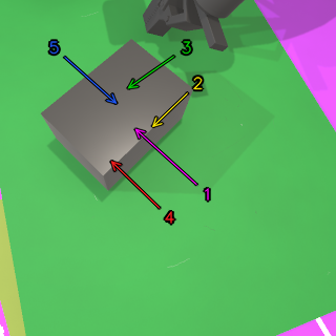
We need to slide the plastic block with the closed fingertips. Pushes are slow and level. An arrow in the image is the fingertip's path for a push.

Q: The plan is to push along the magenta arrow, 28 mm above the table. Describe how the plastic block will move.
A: It slides along with almost no turn.
